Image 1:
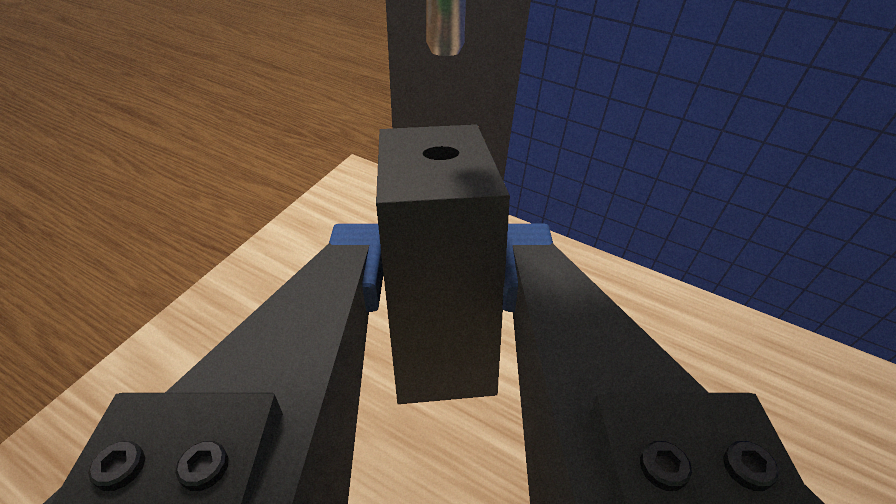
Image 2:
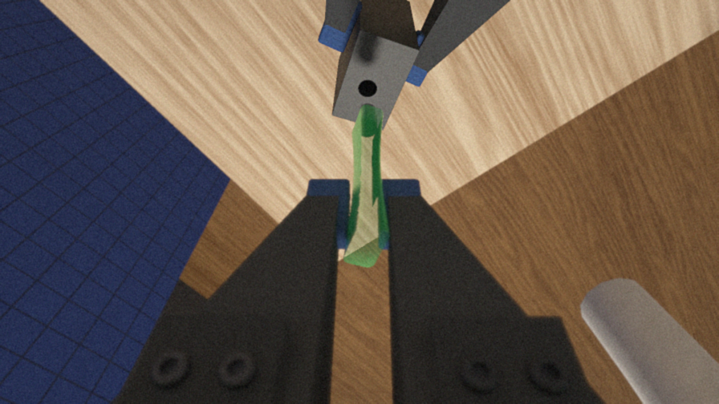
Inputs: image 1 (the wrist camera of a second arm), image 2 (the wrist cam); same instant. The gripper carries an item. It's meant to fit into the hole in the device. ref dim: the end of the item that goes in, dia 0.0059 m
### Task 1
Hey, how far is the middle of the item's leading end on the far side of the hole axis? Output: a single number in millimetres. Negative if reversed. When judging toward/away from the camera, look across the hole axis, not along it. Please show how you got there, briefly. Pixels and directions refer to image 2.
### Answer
Image 2: tip at [367, 109], hole at [367, 88]
Image 1: tip at [445, 52], hole at [441, 152]
Let g be the gap along the axis, d the offset away from image 2's camera, and s the offset to the right in image 2
s ≈ 0.0 mm
In image 2 it looks 6.4 mm out along the axis: 0.49 g + 0.87 d = 6.4
In image 1 it looks 15.7 mm out along the axis: 0.93 g + 0.34 d - 0.15 s = 15.7
Solving: g = 17.9 mm, d = -2.7 mm
Answer: -2.7
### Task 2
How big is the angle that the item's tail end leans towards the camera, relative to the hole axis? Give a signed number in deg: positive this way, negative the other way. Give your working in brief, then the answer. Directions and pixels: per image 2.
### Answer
Tip at [367, 109]
50 mm back along its center line: [366, 219]
If it were straight, that would be at [366, 231]
The difference has a component of 10.8 px closer to the camera
At about 2.97 px/mm, that's 10.8 / 2.97 = 3.6 mm
Its tail end leans asin(3.6 / 50) = 4° that way, so its tip points farther from the camera
Answer: 4
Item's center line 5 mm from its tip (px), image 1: [445, 17]
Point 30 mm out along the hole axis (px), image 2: [367, 139]
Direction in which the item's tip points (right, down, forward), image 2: [0.02, -0.66, 0.75]
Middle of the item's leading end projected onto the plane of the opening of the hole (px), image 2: [367, 81]
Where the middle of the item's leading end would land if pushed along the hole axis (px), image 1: [447, 158]
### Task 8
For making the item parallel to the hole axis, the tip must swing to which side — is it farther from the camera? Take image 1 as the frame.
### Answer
No
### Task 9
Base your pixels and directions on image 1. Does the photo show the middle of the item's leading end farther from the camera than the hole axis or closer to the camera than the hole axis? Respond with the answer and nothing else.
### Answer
Closer
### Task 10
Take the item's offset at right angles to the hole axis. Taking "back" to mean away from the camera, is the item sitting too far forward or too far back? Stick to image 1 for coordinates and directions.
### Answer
too far forward
